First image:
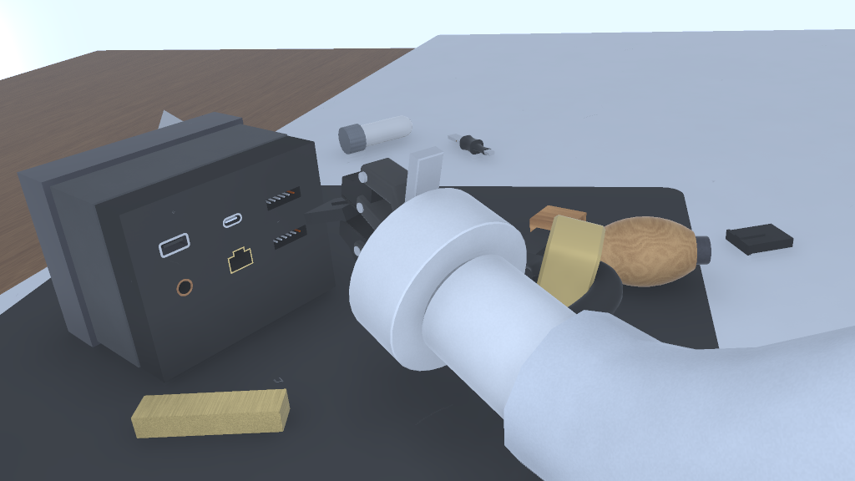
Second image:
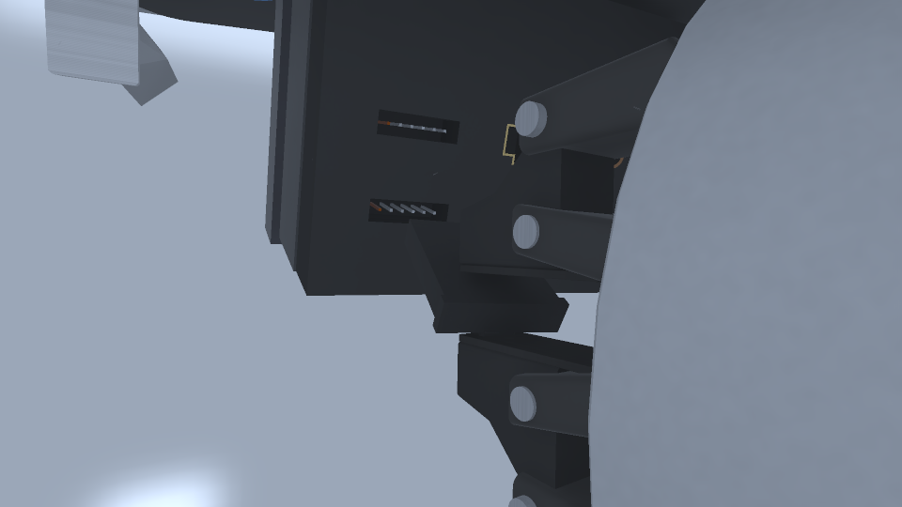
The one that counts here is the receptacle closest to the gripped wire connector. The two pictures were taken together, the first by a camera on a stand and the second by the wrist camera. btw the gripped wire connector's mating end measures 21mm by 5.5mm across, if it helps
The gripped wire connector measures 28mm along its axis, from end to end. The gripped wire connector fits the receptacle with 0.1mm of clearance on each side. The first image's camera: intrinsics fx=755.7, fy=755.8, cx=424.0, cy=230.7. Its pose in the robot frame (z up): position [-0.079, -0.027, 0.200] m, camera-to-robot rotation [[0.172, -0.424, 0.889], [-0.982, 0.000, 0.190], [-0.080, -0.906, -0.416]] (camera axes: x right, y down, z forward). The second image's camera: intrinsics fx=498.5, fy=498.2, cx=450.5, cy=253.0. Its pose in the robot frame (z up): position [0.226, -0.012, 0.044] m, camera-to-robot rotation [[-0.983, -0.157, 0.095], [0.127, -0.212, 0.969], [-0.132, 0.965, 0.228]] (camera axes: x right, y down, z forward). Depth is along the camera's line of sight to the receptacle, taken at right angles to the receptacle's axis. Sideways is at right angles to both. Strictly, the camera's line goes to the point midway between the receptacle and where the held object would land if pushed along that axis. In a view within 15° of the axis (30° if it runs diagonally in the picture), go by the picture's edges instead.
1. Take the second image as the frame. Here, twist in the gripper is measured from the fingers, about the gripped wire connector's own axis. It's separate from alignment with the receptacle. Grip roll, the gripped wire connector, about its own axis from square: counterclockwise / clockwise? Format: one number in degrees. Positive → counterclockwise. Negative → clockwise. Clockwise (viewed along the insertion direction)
-2
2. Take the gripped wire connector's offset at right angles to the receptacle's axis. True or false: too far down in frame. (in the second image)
False
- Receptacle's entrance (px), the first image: [283, 198]
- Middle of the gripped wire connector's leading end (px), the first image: [320, 211]
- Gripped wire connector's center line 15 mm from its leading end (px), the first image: [341, 208]
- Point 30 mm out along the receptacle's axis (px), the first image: [324, 210]
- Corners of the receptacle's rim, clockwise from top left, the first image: [265, 200], [299, 186], [301, 196], [267, 211]
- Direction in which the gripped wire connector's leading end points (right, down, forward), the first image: [-0.74, 0.08, 0.67]
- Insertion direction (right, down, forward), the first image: [-0.75, -0.22, 0.62]
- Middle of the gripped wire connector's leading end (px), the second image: [455, 233]
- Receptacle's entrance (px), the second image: [409, 212]
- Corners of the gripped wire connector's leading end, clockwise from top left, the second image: [409, 218], [504, 225], [497, 247], [404, 242]
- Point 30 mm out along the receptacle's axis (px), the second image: [458, 240]
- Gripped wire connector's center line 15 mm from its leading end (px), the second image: [478, 273]
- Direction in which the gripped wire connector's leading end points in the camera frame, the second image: [-0.28, -0.53, 0.80]
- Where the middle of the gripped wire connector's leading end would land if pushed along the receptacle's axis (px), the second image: [411, 209]
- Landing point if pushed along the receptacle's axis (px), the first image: [283, 200]
